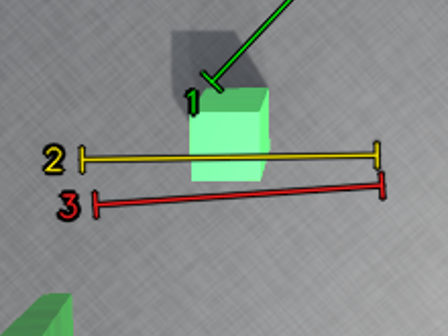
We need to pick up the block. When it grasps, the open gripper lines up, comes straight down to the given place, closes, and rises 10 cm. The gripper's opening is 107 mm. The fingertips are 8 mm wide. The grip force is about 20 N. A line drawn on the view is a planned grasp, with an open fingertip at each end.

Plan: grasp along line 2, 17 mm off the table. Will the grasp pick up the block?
Yes.
